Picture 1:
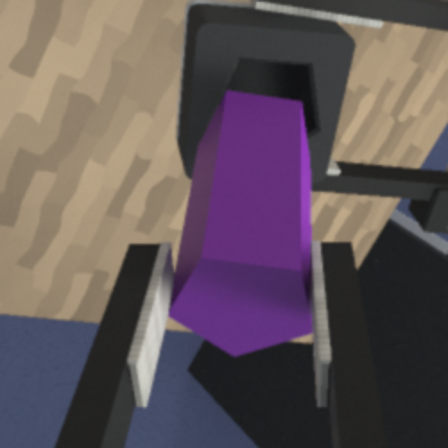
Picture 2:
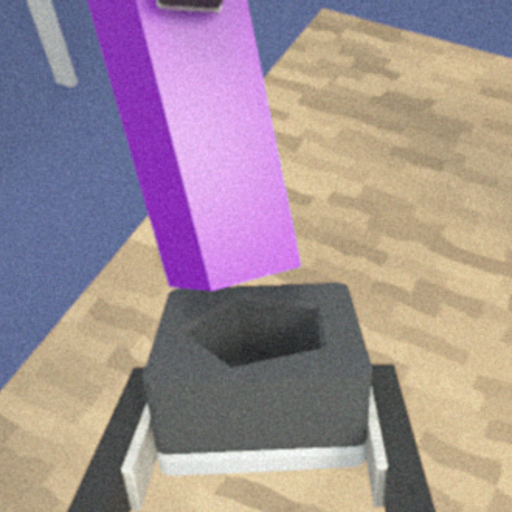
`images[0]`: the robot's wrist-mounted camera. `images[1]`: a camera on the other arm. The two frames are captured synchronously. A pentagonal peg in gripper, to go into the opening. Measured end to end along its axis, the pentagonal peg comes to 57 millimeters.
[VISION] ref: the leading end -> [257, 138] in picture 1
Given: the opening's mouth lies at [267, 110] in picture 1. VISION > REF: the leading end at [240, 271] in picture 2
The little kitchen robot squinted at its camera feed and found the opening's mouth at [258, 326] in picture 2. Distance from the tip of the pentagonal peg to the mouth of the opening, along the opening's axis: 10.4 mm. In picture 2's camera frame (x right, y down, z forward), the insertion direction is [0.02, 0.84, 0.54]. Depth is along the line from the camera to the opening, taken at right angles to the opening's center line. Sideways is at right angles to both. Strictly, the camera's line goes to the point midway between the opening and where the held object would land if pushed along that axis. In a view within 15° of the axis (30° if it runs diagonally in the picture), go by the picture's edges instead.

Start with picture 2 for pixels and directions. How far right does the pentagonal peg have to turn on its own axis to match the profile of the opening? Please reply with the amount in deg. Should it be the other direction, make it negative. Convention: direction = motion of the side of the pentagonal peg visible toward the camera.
-1

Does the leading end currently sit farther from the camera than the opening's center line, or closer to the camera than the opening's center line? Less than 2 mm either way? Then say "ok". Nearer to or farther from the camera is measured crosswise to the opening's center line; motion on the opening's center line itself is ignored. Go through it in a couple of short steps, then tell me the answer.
Picture 2: leading end at [240, 271], opening at [258, 326]
Picture 1: leading end at [257, 138], opening at [267, 110]
Let g be the gap along the axis, d the offset away from picture 2's camera, and s the offset to the right in picture 2
s ≈ -3.0 mm
In picture 2 it looks 11.4 mm out along the axis: 0.88 g + 0.48 d + 0.01 s = 11.4
In picture 1 it looks -5.7 mm across the axis (right is positive): -0.84 d + 0.54 s = -5.7
Solving: g = 10.3 mm, d = 4.9 mm
=> farther

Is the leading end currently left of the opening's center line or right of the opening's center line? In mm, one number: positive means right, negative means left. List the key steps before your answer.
Leading end at [240, 271], opening at [258, 326]
Gap along the axis ≈ 10.4 mm
Pushed straight in, it lands at [243, 316]
Its miss has a component of 14.1 px left
Scale that way ≈ 4.68 px/mm
Offset = 14.1 / 4.68 = 3.0 mm
=> -3.0

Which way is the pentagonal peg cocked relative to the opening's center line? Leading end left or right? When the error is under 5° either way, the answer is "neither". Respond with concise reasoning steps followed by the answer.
Leading end at [240, 271]
30 mm back along its center line: [203, 117]
If it were straight, that would be at [229, 116]
The difference has a component of 27.1 px left
At about 5.44 px/mm, that's 27.1 / 5.44 = 5.0 mm
Its back end leans asin(5.0 / 30) = 10° that way, so its leading end points right
=> right

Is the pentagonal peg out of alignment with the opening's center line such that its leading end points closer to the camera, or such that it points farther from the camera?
closer
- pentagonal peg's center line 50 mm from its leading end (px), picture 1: [245, 283]
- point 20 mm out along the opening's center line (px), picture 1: [286, 144]
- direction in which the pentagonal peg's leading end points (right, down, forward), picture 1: [0.03, -0.71, 0.71]
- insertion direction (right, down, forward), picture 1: [-0.23, -0.59, 0.78]
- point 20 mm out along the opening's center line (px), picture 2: [253, 234]
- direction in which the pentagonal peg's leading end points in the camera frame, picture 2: [0.20, 0.92, 0.33]
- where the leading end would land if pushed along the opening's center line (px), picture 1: [248, 121]

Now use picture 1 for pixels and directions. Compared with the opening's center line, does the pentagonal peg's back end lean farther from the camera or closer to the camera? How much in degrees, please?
farther, 1°

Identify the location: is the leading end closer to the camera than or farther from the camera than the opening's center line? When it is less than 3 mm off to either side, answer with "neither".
neither

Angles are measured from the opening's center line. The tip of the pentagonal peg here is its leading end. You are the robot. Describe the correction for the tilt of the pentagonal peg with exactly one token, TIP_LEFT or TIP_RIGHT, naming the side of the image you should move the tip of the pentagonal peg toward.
TIP_LEFT

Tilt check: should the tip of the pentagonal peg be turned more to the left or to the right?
left
